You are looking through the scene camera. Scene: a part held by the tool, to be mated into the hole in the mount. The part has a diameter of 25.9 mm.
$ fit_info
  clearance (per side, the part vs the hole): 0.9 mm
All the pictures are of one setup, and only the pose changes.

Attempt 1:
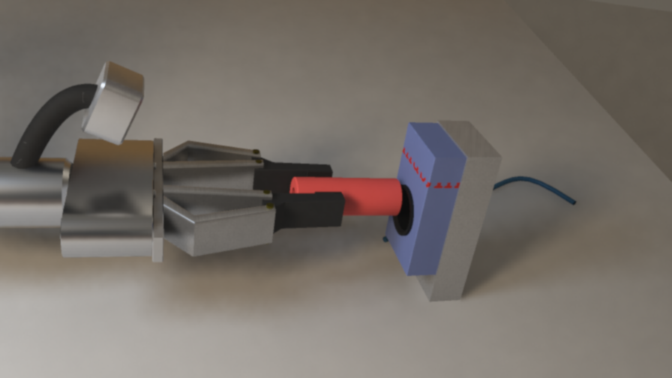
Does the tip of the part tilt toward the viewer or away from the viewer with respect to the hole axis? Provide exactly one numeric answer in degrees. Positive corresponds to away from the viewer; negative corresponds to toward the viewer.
0

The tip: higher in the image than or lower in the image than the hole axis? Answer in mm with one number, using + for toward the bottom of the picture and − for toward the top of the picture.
-9.1

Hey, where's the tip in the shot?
(395, 196)

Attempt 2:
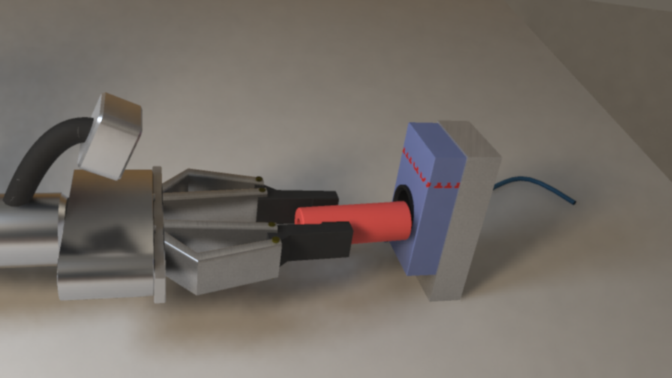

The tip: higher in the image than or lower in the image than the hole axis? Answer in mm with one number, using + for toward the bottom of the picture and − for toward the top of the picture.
7.0

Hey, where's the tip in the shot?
(403, 220)

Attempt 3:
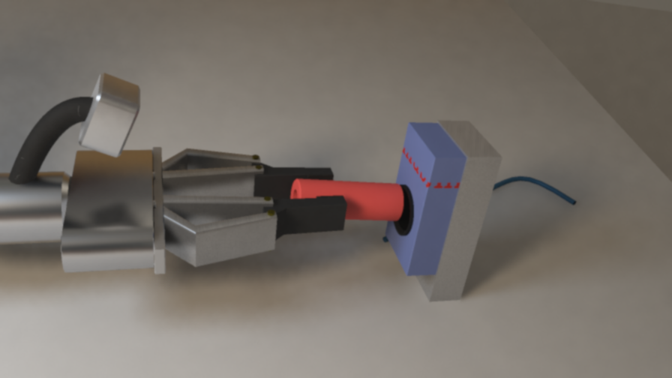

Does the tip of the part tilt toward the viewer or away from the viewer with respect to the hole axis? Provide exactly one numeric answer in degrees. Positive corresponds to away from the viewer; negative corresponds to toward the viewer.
2

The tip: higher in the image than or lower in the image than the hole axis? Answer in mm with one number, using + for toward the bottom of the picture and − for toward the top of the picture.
-5.5

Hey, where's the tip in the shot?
(396, 202)

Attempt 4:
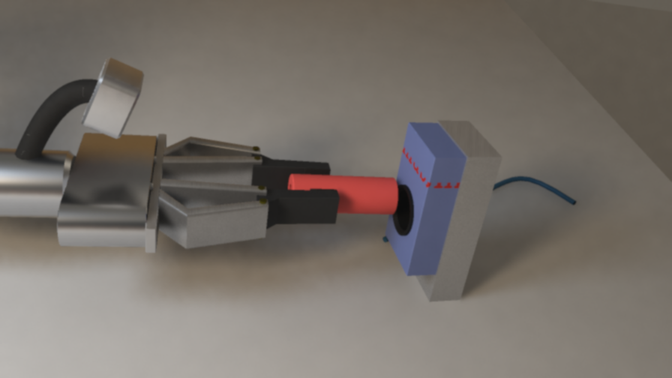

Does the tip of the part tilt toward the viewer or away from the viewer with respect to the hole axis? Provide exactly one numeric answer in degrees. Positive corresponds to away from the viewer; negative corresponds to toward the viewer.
-4

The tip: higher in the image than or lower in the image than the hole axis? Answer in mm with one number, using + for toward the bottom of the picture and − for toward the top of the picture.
-9.9

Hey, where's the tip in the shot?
(392, 196)

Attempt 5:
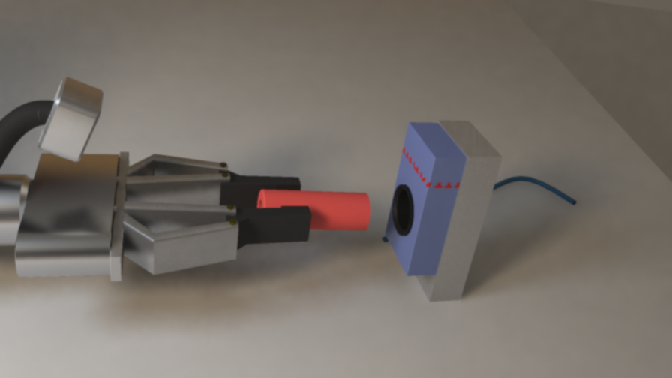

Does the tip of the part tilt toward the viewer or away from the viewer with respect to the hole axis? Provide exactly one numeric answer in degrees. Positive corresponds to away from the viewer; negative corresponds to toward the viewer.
1

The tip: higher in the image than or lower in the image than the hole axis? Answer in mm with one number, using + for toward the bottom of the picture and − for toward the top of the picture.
0.7

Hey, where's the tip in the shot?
(364, 211)

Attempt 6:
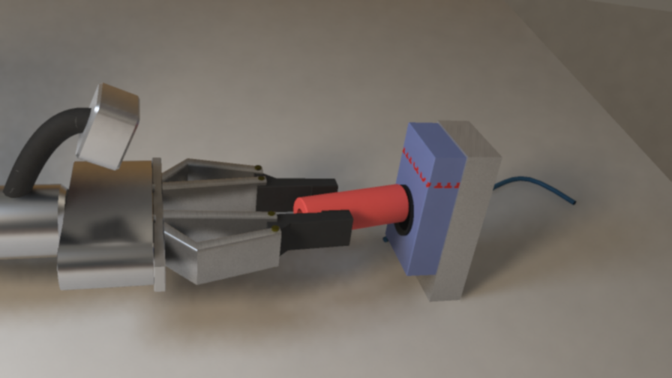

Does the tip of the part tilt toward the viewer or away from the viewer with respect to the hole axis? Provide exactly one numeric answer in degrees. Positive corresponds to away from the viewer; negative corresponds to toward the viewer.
8

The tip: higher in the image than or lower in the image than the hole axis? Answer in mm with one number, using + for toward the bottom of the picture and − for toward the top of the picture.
-5.1

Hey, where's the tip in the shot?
(398, 202)

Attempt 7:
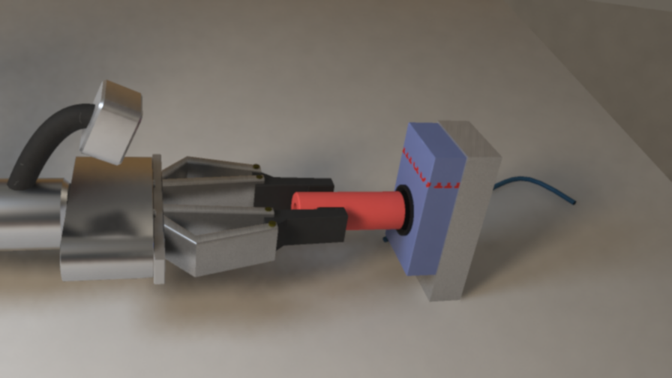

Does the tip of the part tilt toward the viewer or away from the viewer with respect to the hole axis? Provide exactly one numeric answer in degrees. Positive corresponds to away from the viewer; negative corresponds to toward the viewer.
0

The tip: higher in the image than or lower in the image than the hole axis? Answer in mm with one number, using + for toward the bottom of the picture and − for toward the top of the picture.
0.0

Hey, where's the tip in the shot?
(397, 210)

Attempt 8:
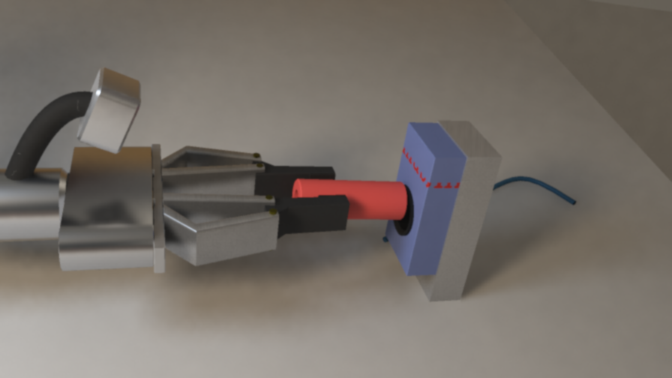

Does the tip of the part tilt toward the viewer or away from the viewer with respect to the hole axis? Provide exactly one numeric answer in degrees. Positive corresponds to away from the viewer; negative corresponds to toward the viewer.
0

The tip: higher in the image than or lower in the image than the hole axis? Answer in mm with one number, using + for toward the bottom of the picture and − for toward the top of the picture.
-6.5

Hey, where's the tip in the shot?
(399, 200)
